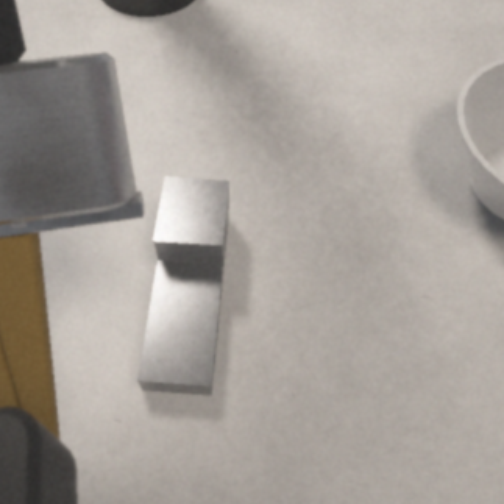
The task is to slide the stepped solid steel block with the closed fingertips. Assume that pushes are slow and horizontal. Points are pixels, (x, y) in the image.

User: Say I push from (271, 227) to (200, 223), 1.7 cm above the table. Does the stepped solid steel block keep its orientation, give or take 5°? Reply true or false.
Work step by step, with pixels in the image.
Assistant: In the image, it goes mostly left.
The center of mass is at (190, 267).
The push's line passes above the center of mass.
Pushing left, above the center of mass, turns it counterclockwise.
Answer: false
